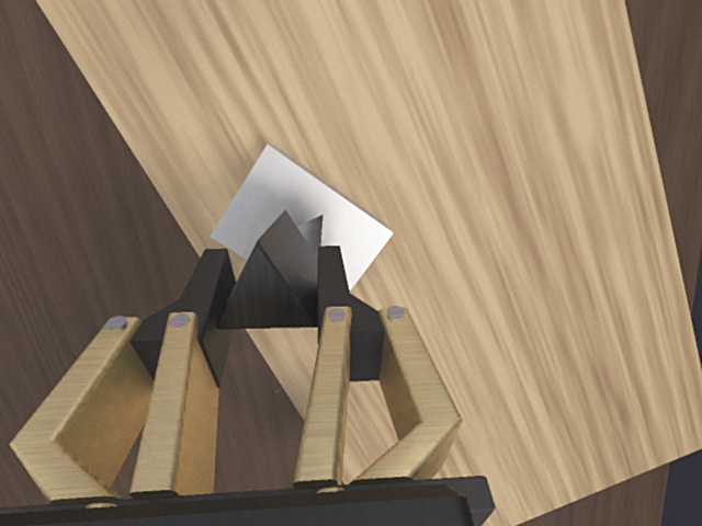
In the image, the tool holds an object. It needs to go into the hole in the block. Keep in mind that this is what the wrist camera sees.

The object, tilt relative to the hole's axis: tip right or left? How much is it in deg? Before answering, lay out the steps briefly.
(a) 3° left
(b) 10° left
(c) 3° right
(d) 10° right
Tip at (288, 251)
30 mm back along its center line: (275, 277)
If it were straight, that would be at (279, 276)
The difference has a component of 4.5 px left
At about 3.17 px/mm, that's 4.5 / 3.17 = 1.4 mm
Its back end leans asin(1.4 / 30) = 3° that way, so its tip points right
So: c
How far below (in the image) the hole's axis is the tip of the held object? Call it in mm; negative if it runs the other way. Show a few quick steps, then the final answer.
Tip at (288, 251), hole at (302, 243)
Gap along the axis ≈ 32.7 mm
Pushed straight in, it lands at (295, 234)
Its miss has a component of 9.8 px up in the image
Scale that way ≈ 2.04 px/mm
Offset = 9.8 / 2.04 = 4.8 mm
So: -4.8
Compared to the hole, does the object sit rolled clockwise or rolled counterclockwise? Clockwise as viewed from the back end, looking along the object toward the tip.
Counterclockwise
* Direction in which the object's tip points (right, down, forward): [-0.02, -0.31, 0.95]
